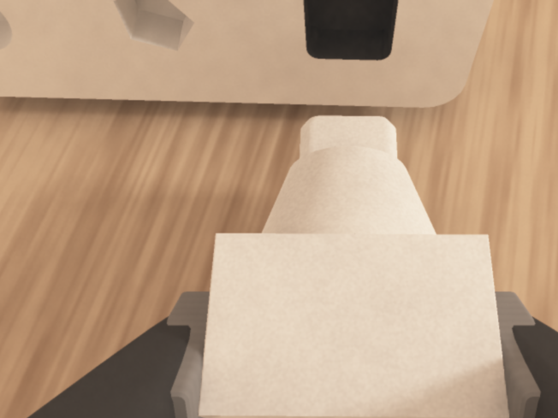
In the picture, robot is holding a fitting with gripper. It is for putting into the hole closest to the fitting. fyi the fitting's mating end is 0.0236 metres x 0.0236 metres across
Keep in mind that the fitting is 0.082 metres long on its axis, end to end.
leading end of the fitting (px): [347, 140]
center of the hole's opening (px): [349, 26]
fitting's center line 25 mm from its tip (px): [347, 225]
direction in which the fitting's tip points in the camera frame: [0.01, -0.93, 0.38]
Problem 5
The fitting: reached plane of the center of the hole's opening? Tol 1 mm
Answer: no
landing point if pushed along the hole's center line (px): [349, 59]
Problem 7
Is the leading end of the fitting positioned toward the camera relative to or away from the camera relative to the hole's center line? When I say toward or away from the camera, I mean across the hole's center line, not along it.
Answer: away
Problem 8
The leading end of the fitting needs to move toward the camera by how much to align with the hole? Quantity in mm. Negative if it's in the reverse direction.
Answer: 11.9
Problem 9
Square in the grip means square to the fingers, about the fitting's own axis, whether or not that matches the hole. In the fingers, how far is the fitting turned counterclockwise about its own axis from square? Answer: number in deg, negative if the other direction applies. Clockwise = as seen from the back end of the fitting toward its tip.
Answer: 0
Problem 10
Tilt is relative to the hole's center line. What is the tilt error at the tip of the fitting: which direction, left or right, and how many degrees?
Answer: Left, 2°
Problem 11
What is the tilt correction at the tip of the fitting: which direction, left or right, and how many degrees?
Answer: Right, 2°
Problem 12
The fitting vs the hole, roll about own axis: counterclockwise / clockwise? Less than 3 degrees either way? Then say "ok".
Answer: ok
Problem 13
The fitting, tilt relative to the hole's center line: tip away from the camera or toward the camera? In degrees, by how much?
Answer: 1 degree toward
